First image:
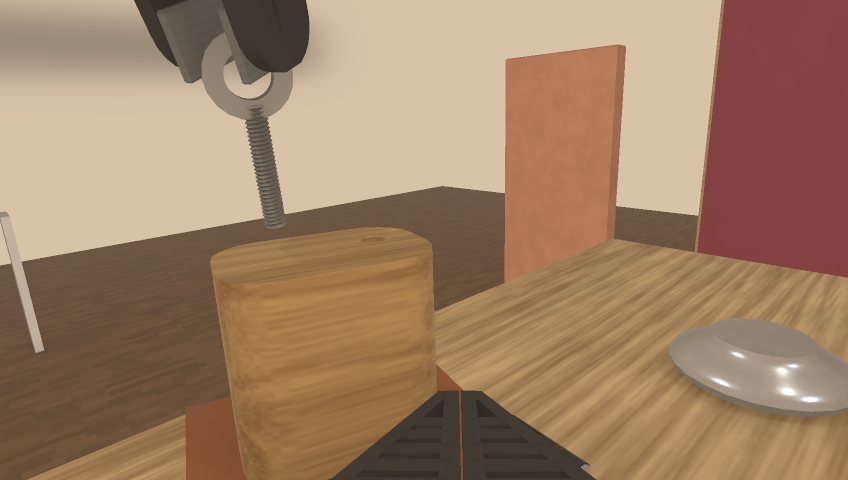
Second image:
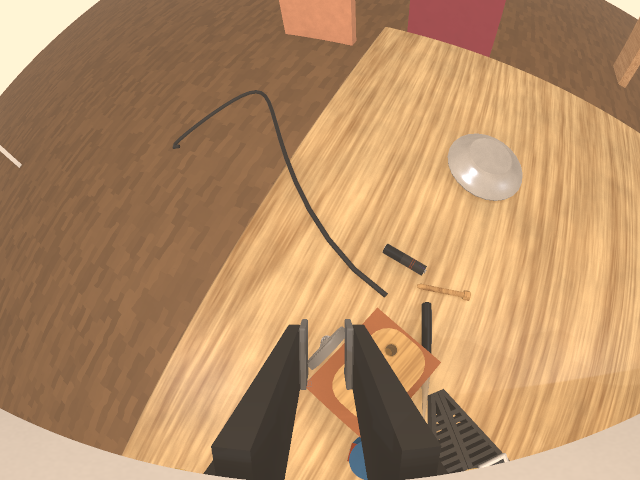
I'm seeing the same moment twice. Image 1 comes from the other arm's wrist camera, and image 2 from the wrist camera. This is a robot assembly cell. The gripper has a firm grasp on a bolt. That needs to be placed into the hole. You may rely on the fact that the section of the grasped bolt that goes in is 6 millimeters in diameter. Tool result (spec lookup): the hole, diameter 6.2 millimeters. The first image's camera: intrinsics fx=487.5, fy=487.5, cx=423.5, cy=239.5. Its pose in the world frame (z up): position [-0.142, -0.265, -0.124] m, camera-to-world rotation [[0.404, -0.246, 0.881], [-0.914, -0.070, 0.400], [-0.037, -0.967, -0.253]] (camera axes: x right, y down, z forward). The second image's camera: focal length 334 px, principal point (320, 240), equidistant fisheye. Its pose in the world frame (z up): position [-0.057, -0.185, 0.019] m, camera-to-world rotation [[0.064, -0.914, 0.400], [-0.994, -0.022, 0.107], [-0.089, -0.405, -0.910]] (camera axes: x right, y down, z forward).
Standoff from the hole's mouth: 0.7 mm
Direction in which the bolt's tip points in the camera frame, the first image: [0.04, 0.90, 0.44]
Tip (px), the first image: (275, 224)
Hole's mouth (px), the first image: (373, 238)
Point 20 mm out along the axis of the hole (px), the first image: (367, 156)
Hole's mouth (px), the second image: (391, 350)
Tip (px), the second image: (326, 340)
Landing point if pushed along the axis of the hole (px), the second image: (326, 341)
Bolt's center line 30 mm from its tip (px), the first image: (255, 117)

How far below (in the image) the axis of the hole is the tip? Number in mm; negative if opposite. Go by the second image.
-5.8
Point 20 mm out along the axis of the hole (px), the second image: (396, 346)

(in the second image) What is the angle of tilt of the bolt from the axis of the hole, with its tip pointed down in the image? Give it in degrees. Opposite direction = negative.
-10.7
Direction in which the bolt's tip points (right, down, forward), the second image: [0.02, 0.23, 0.97]

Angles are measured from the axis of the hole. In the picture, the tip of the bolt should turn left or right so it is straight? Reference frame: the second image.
right

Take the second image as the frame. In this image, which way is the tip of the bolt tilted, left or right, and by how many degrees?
Left, 4.0 degrees
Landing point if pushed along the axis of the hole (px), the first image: (276, 227)

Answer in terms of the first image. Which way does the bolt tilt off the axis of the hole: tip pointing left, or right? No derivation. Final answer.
Right
